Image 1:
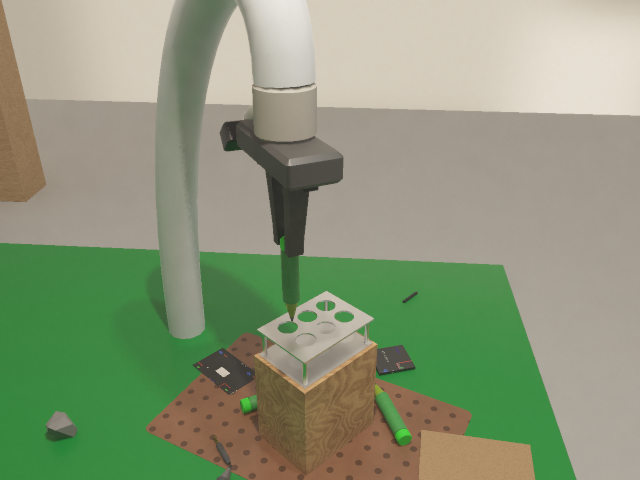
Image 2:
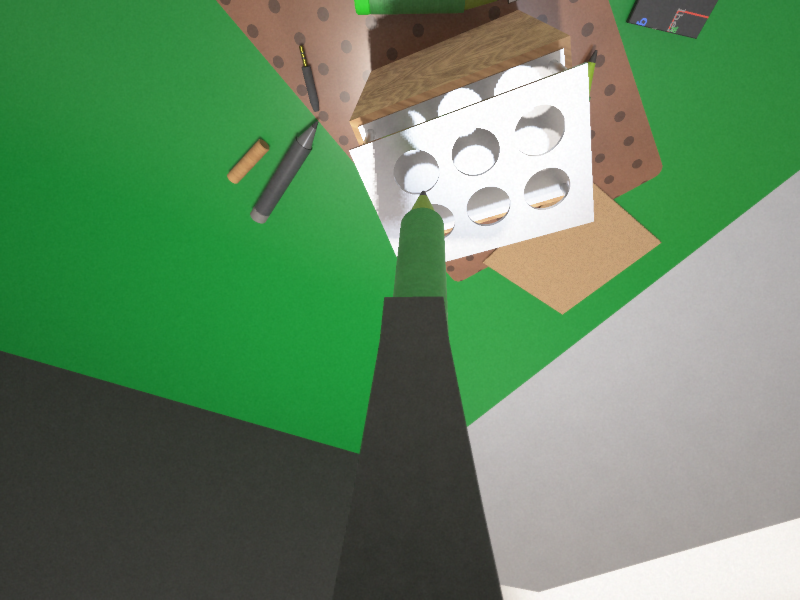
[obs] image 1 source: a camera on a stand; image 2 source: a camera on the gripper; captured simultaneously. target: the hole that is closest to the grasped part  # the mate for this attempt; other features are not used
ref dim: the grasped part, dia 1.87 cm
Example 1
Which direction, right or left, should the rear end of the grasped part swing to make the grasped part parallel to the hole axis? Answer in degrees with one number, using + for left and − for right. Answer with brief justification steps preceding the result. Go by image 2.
Leading end at [423, 192]
50 mm back along its center line: [421, 254]
If it were straight, that would be at [424, 249]
The difference has a component of 3.0 px left
At about 2.56 px/mm, that's 3.0 / 2.56 = 1.2 mm
Its rear end leans asin(1.2 / 50) = 1° that way, so its leading end points right
=> -1
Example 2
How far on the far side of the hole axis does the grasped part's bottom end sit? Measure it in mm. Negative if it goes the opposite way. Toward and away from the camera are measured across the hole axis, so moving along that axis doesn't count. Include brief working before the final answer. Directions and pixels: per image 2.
Image 2: leading end at [423, 192], hole at [416, 173]
Image 1: leading end at [292, 321], hole at [287, 327]
Let g be the gap along the axis, d the offset away from image 2's camera, and s the offset to the right in image 2
s ≈ 3.4 mm
In image 2 it looks 8.9 mm out along the axis: 0.39 g + 0.92 d - 0.02 s = 8.9
In image 1 it looks 6.5 mm out along the axis: 0.79 g - 0.56 d + 0.23 s = 6.5
Solving: g = 10.9 mm, d = 5.1 mm
=> +5.1
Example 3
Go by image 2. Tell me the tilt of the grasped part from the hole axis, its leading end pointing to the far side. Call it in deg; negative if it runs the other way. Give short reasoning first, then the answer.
Leading end at [423, 192]
50 mm back along its center line: [421, 254]
If it were straight, that would be at [424, 249]
The difference has a component of 4.2 px to the far side
At about 2.13 px/mm, that's 4.2 / 2.13 = 2.0 mm
Its rear end leans asin(2.0 / 50) = 2° that way, so its leading end points to the near side
=> -2
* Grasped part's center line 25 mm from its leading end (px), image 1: [291, 303]
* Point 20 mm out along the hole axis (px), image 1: [287, 312]
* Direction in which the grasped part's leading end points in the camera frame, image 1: [0.00, 0.85, 0.53]
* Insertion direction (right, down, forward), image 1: [0.00, 0.87, 0.49]
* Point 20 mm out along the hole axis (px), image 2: [416, 190]
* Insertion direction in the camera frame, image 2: [0.03, -0.67, 0.75]
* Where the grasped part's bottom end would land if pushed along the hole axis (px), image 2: [423, 182]
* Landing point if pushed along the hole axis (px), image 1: [292, 329]
